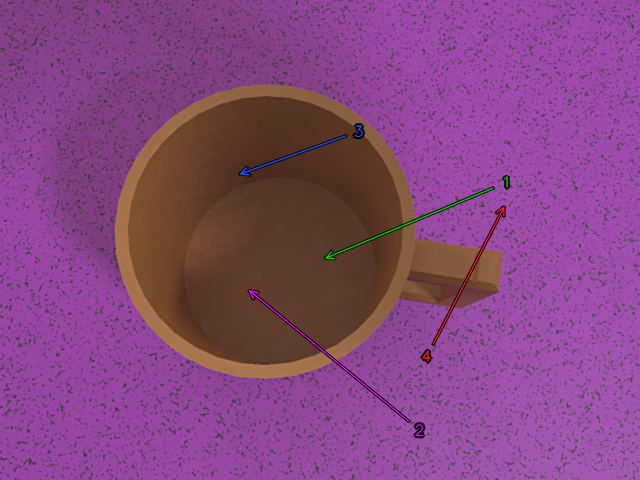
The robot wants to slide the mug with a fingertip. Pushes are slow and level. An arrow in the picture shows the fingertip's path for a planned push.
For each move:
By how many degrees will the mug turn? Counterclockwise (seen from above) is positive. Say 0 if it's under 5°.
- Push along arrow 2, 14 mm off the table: -36
